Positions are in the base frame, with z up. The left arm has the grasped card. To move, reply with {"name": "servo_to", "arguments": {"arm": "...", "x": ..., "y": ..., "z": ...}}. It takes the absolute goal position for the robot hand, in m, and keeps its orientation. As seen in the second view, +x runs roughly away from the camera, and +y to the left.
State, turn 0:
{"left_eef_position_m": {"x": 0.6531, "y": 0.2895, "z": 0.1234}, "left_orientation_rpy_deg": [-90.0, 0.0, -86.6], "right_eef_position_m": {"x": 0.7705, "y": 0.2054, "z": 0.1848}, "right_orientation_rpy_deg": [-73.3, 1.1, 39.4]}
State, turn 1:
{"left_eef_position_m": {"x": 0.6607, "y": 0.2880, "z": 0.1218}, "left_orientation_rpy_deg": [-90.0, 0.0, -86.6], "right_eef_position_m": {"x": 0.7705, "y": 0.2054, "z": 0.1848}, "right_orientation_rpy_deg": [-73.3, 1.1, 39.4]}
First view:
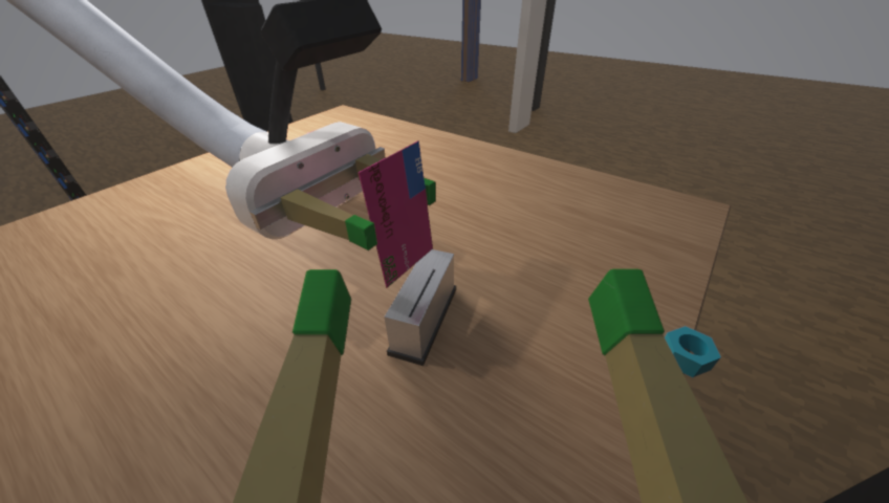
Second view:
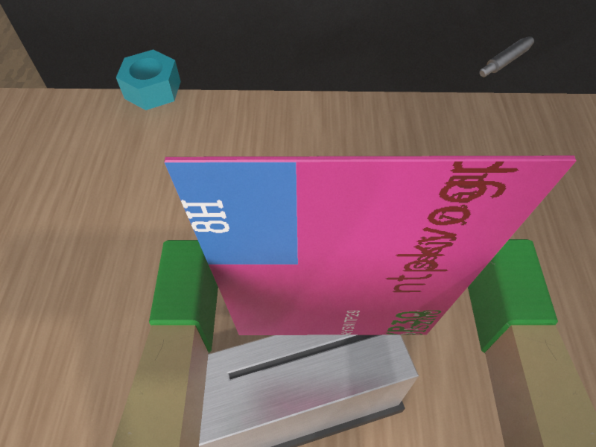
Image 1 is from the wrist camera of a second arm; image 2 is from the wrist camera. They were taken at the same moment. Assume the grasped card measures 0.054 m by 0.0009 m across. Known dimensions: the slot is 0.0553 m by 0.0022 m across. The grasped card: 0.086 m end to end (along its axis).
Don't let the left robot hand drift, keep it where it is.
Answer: {"name": "servo_to", "arguments": {"arm": "left", "x": 0.6607, "y": 0.2880, "z": 0.1218}}
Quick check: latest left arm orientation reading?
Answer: [-90.0, 0.0, -86.6]
